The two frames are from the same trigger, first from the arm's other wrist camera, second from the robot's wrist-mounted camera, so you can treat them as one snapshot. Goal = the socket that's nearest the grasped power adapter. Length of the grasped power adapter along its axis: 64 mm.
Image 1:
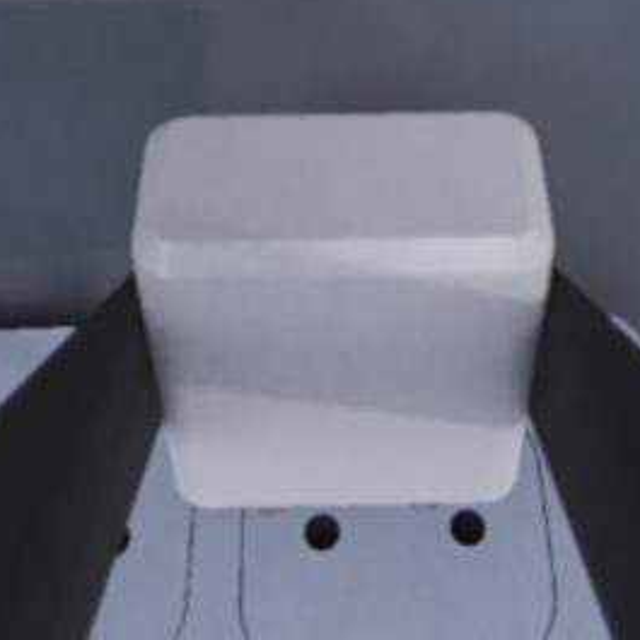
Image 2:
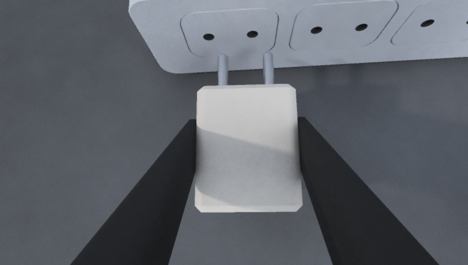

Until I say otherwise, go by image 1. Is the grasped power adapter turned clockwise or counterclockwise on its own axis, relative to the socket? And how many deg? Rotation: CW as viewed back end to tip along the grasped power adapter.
0°

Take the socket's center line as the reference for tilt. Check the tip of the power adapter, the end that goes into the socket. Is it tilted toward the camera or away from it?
Toward the camera

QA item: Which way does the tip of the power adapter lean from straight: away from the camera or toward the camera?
The tip leans 4° toward the camera.

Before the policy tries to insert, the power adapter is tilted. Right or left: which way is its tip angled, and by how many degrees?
Left, 2 degrees

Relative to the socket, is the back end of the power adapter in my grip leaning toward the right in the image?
Yes
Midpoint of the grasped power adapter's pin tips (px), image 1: [346, 499]
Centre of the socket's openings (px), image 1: [394, 529]
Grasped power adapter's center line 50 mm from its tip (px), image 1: [343, 261]
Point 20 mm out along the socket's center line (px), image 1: [393, 464]
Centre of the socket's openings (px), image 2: [230, 35]
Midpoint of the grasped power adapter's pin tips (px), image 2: [245, 55]
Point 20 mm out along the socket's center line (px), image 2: [232, 77]
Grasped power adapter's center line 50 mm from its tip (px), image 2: [247, 174]
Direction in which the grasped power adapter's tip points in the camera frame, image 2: [-0.01, -0.98, 0.22]
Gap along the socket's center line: 10 mm
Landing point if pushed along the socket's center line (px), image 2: [244, 34]
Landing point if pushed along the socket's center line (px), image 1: [349, 530]
